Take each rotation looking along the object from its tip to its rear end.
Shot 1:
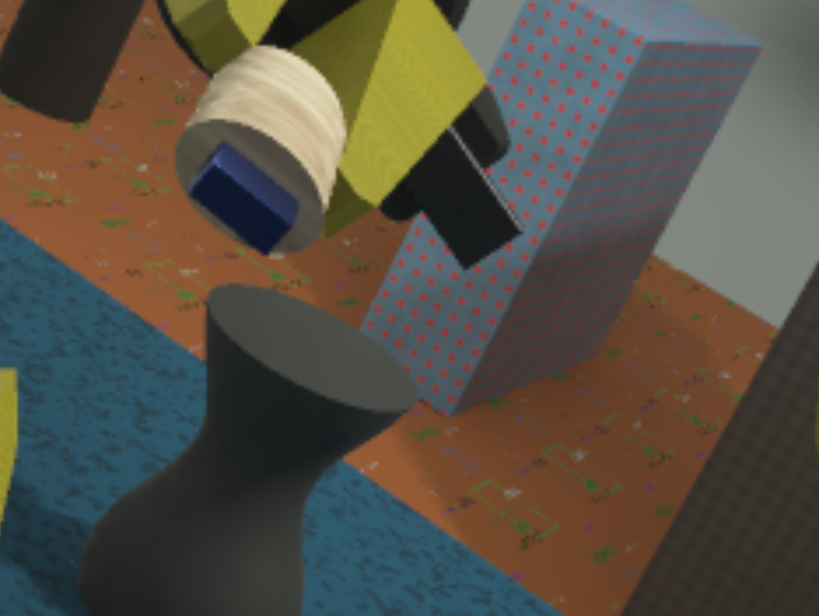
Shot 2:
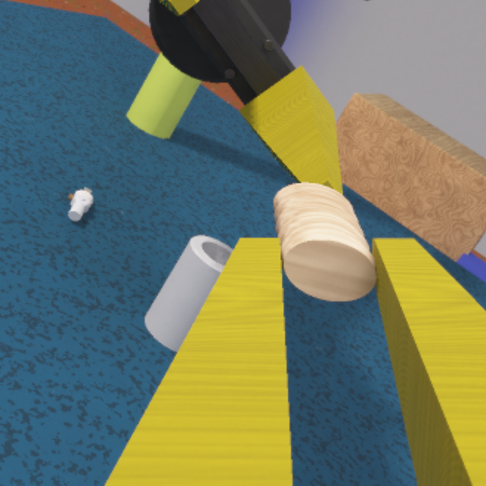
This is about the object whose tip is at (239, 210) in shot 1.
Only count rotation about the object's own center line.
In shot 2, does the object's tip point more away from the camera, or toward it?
Away

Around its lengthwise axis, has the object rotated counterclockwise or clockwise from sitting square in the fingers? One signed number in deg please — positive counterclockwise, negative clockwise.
15
